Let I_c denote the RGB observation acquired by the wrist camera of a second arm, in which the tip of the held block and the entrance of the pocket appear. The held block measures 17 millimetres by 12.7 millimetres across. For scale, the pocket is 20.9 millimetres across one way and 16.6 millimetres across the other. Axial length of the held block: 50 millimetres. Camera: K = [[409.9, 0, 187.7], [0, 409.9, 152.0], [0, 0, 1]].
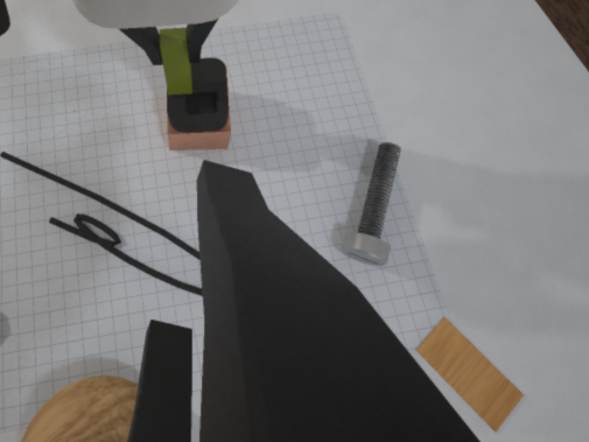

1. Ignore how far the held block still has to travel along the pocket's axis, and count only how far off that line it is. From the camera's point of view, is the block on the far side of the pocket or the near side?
The far side

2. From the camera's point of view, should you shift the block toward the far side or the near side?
The near side

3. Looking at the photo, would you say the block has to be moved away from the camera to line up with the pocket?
No

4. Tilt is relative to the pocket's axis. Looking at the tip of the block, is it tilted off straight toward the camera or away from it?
Toward

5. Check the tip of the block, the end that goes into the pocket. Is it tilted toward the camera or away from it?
Toward the camera

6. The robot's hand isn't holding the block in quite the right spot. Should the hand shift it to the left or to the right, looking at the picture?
It should shift it to the right.

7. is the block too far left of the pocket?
yes
